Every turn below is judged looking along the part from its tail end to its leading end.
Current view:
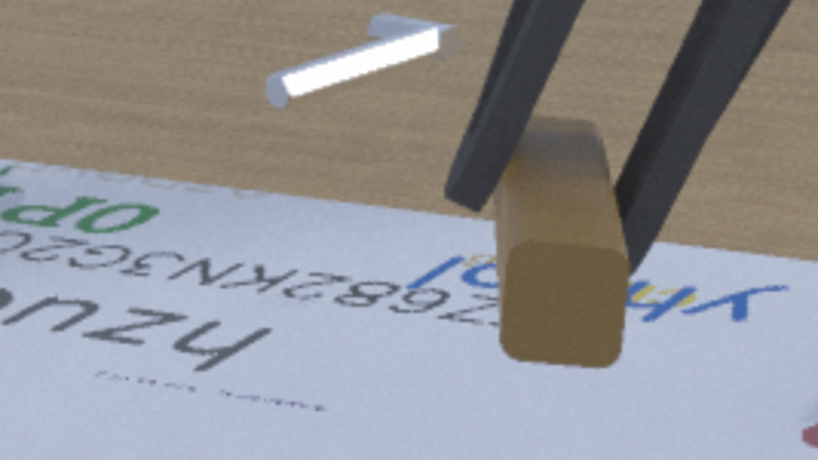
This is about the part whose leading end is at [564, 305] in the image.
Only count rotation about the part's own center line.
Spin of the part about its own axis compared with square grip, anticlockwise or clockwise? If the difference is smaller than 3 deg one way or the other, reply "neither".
Clockwise
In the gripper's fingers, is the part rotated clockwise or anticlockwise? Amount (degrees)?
20 deg clockwise
